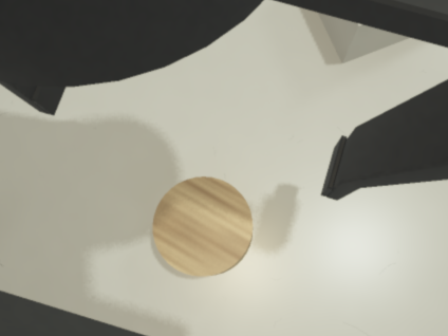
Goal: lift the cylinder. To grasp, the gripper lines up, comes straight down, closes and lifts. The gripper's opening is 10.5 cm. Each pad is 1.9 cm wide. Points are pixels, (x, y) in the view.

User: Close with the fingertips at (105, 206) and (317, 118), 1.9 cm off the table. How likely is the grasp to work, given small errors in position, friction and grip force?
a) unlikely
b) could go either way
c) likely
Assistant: a
